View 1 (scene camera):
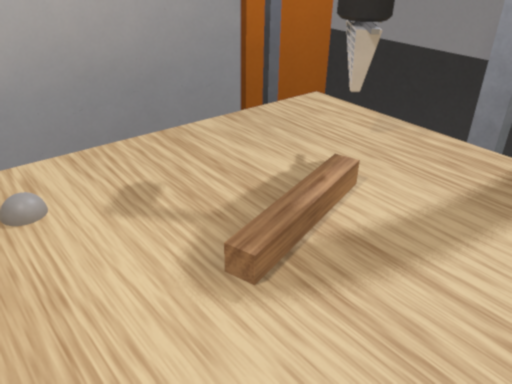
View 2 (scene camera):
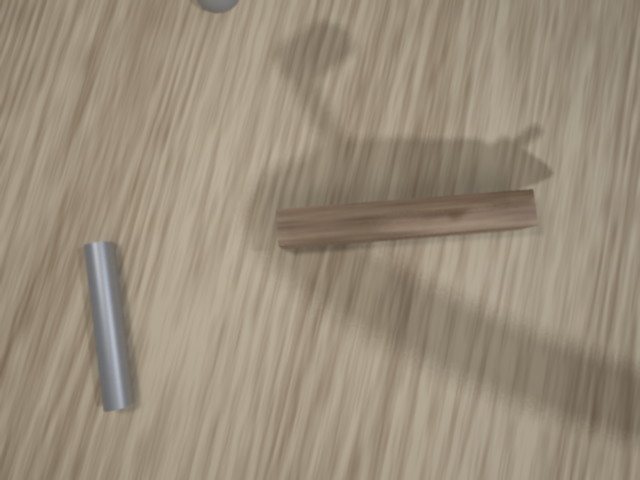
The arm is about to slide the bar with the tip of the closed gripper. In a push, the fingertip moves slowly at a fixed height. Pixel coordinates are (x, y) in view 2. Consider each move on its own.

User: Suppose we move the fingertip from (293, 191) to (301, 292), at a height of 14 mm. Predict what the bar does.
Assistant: It slides, and turns counterclockwise by about 30° (seen from above).

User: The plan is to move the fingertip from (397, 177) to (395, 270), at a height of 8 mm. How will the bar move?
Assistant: It slides, and turns counterclockwise by about 30° (seen from above).

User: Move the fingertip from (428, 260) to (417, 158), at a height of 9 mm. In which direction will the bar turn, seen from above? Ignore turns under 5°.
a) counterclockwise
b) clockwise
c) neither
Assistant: a

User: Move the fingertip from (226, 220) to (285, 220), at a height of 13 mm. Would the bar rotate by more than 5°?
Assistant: No.

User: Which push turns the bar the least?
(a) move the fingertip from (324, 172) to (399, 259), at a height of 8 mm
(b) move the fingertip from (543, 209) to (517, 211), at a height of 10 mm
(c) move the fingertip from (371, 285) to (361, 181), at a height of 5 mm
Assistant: (b)

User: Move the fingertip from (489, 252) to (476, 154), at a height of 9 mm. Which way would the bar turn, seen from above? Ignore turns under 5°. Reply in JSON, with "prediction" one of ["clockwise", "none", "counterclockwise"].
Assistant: {"prediction": "counterclockwise"}
